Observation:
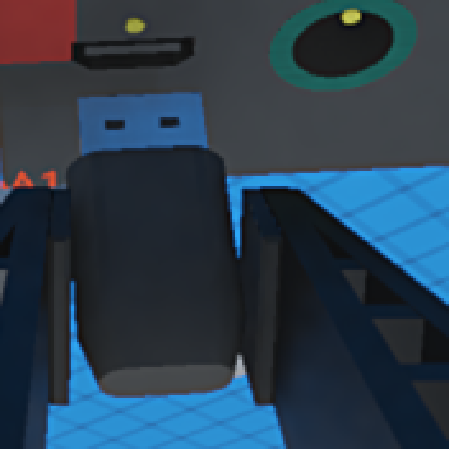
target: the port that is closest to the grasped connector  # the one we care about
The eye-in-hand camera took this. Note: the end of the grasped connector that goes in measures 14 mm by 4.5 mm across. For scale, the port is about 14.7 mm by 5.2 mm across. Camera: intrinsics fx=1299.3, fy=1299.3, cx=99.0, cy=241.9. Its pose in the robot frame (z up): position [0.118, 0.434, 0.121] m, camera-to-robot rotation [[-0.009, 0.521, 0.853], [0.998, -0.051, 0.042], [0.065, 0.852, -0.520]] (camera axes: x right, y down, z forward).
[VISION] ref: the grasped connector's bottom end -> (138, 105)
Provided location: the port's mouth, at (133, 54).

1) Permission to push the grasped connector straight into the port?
Yes. It's lined up and straight, so slide it straight in.
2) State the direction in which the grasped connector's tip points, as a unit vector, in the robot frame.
[0.00, 0.00, -1.00]
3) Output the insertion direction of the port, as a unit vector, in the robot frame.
[0.00, 0.00, -1.00]
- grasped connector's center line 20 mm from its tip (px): (153, 253)
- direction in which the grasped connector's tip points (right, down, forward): [-0.07, -0.85, 0.52]
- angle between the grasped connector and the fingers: 40 deg
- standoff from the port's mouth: 7 mm
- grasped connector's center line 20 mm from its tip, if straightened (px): (153, 253)
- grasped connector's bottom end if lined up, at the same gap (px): (138, 104)
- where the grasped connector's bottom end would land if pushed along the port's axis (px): (133, 55)
